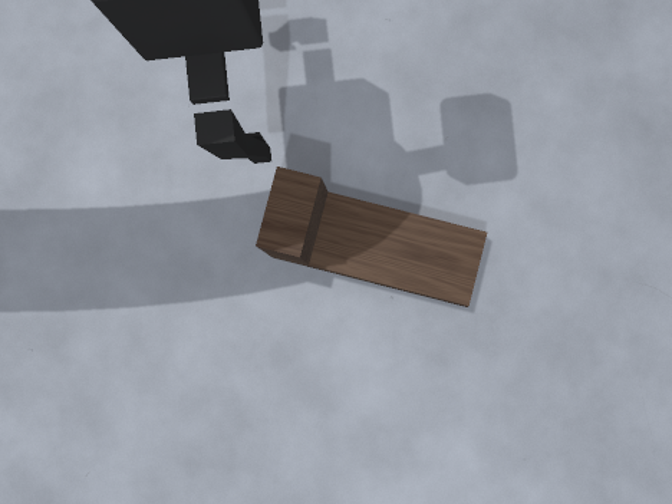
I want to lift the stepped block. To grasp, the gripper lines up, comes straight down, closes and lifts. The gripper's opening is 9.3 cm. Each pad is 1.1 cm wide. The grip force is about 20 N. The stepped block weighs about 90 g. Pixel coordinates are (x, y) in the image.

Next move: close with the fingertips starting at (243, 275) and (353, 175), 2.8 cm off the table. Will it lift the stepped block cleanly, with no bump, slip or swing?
Yes
